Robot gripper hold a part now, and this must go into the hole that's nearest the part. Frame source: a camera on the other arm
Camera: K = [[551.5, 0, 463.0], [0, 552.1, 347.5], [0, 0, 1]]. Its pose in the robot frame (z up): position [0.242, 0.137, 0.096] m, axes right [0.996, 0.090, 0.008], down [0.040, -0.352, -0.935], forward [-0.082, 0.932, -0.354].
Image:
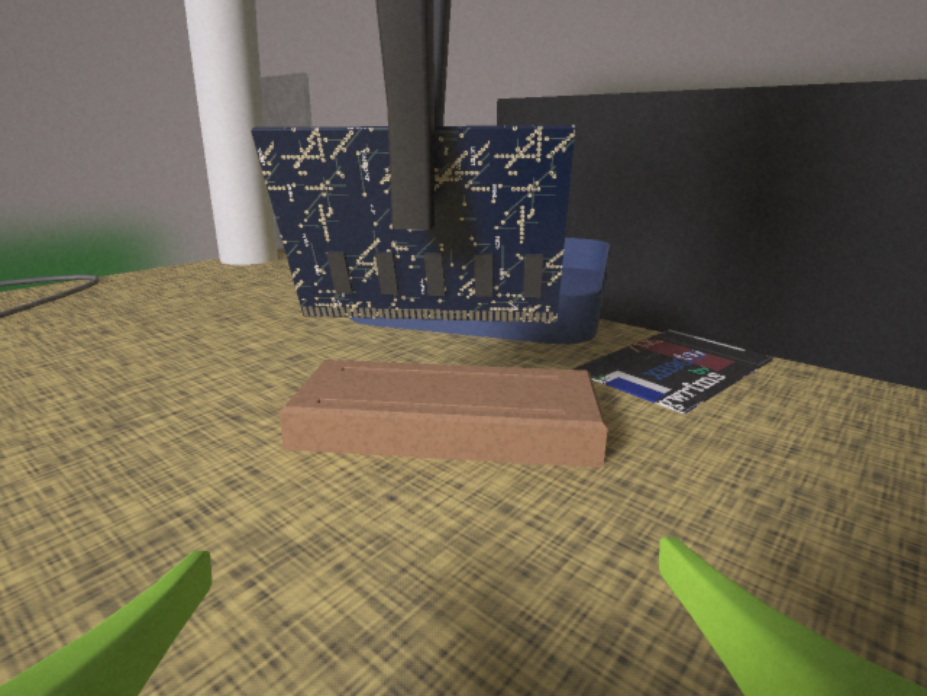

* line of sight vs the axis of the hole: 63°

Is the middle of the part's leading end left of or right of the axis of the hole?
left

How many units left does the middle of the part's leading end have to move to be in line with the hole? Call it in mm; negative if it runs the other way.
-3
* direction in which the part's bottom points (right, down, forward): [0.04, 0.76, 0.65]

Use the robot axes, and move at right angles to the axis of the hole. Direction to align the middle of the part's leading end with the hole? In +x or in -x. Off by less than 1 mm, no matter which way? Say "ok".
+x

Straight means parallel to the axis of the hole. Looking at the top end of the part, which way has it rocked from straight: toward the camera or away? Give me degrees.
Toward the camera, 20°

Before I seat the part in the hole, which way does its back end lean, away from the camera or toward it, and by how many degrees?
Toward the camera, by 20 degrees.

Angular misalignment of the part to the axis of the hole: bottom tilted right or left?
right

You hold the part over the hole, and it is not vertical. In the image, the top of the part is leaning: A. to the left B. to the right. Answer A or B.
A

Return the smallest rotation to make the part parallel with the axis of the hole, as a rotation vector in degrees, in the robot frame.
[-20, 1, 0]
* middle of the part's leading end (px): [427, 318]
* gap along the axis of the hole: 29 mm
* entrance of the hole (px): [438, 406]
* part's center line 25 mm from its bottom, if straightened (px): [426, 237]
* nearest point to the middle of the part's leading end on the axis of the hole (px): [438, 321]

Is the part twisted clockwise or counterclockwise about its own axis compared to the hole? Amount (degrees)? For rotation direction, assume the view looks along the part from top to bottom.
0°

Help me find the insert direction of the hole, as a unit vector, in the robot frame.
[0.00, 0.00, -1.00]

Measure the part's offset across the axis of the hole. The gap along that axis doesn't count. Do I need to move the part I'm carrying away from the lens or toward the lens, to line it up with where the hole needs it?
I need to move it toward the lens.

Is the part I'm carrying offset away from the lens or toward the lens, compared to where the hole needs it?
It's offset away from the lens.
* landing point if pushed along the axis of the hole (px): [429, 402]
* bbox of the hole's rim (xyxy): [319, 398, 561, 414]

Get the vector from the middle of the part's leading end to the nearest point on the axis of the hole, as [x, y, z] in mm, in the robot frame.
[3.5, -2.4, 0.0]
